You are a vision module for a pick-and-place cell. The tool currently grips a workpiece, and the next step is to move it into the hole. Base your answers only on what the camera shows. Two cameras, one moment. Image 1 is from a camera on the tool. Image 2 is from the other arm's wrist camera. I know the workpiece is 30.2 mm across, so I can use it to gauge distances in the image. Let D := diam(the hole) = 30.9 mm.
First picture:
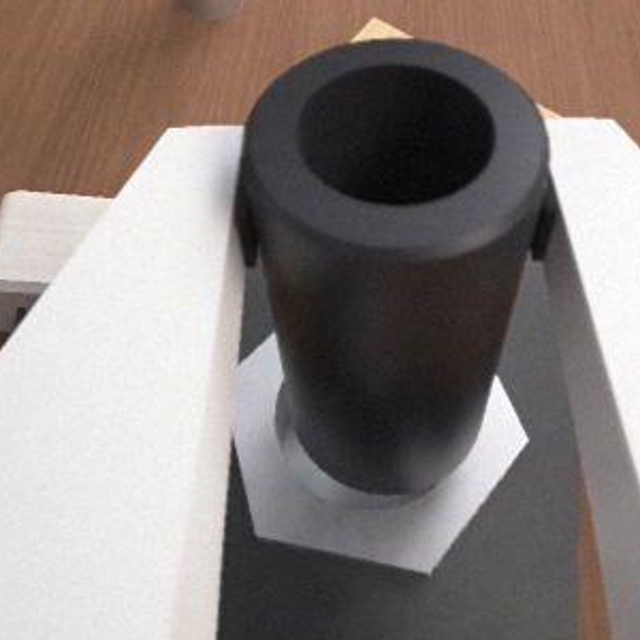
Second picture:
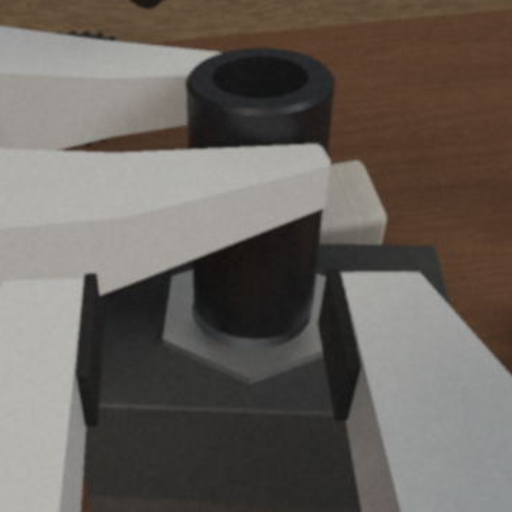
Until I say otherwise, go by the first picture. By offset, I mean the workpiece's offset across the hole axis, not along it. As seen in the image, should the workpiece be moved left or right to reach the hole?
Left
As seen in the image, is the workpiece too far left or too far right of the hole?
Too far right
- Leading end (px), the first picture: (386, 395)
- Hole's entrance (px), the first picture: (370, 410)
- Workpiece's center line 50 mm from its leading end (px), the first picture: (393, 185)
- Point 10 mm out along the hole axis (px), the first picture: (370, 381)
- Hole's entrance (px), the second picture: (251, 308)
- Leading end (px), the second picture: (253, 298)
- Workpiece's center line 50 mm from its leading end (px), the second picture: (258, 115)
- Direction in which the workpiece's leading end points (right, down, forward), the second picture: [0.04, 0.74, 0.67]
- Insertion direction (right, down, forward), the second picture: [0.04, 0.74, 0.67]
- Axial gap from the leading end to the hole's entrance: 6 mm
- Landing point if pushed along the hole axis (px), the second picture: (252, 314)
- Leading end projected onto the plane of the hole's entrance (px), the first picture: (386, 410)
